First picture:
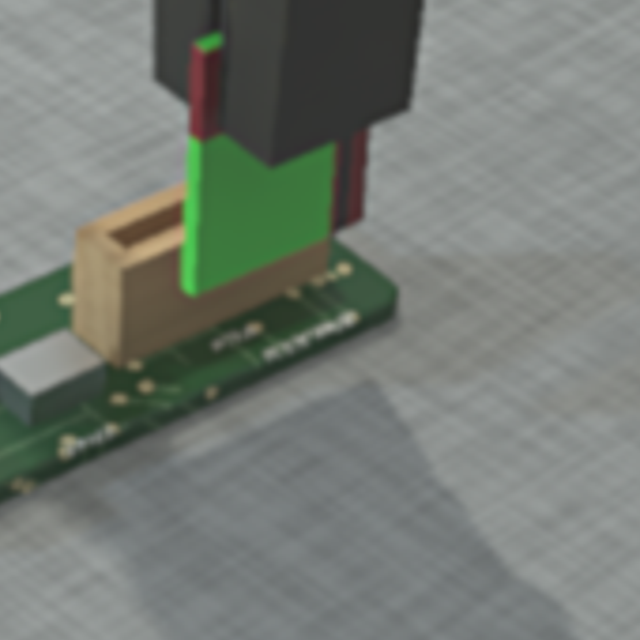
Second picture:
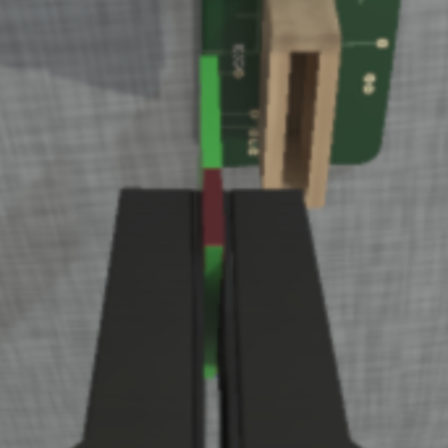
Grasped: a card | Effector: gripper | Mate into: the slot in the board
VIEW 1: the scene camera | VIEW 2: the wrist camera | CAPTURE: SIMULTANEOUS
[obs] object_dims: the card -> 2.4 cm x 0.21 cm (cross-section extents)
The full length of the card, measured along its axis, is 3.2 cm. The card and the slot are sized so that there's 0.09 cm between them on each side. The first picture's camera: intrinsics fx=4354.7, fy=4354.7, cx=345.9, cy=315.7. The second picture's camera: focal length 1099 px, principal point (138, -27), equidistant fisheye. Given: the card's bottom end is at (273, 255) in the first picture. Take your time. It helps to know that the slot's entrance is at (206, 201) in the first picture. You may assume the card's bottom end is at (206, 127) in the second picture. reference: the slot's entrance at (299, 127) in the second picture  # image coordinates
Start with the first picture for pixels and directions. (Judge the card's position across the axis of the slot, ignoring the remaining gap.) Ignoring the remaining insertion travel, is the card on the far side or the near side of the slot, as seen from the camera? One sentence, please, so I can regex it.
It is on the near side.
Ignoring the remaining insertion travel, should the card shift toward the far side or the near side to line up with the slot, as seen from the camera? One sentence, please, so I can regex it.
It should shift toward the far side.
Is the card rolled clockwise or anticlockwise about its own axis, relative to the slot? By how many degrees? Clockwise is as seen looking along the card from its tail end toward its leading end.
Clockwise, 1°
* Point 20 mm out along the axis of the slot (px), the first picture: (212, 52)
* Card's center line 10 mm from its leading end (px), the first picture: (278, 181)
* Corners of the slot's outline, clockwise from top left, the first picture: (104, 233), (283, 154), (305, 170), (125, 250)
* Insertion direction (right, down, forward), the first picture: [-0.06, 0.79, 0.60]
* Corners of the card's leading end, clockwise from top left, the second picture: (200, 55), (217, 55), (212, 191), (197, 191)
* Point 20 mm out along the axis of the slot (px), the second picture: (312, 238)
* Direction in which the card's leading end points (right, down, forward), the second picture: [0.03, -0.55, 0.83]
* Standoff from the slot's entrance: 0.2 mm
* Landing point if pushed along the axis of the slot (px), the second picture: (206, 126)
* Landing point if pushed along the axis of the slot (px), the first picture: (273, 256)
